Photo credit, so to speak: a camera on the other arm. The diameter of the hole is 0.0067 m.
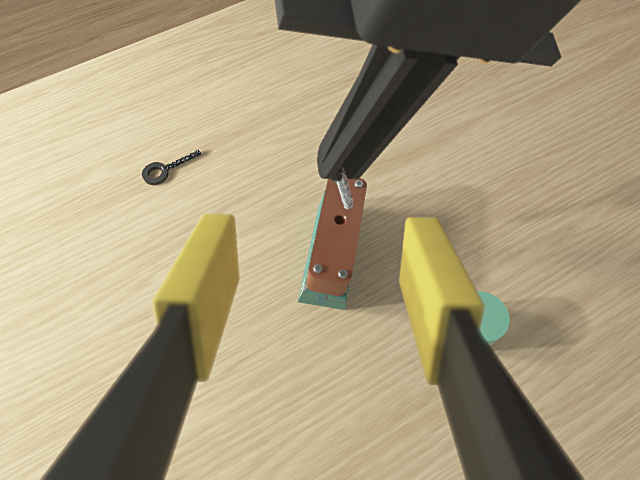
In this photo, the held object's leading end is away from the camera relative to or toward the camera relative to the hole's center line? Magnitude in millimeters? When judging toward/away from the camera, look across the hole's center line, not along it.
away, 4 mm

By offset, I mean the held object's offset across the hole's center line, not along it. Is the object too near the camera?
No

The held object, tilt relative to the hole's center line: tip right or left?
right
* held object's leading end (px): (348, 205)
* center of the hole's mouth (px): (340, 219)
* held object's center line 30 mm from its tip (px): (340, 173)
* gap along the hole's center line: 14 mm
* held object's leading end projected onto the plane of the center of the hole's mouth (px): (345, 215)
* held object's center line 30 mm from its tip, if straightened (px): (356, 178)
